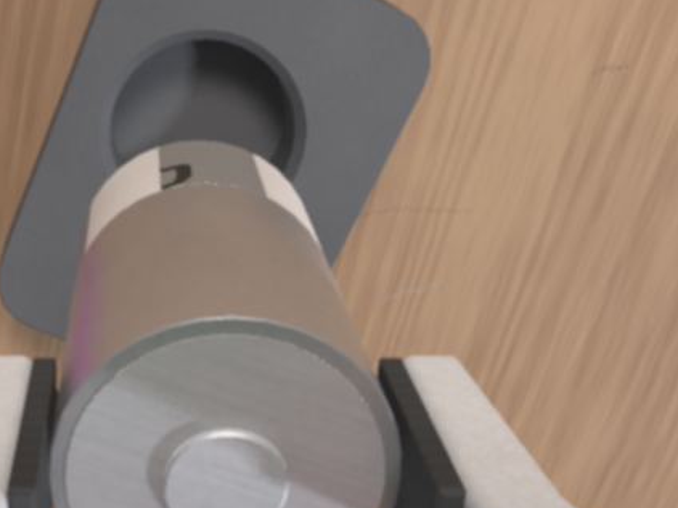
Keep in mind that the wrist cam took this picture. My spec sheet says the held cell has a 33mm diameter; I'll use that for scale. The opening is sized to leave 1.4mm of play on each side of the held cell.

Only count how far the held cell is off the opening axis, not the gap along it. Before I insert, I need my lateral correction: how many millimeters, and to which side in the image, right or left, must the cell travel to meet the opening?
4.8 mm, right

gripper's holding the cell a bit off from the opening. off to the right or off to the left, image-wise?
to the left

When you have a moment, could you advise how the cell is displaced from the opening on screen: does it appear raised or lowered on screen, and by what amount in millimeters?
Lowered, 1.6 mm

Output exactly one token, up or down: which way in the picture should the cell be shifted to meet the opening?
up
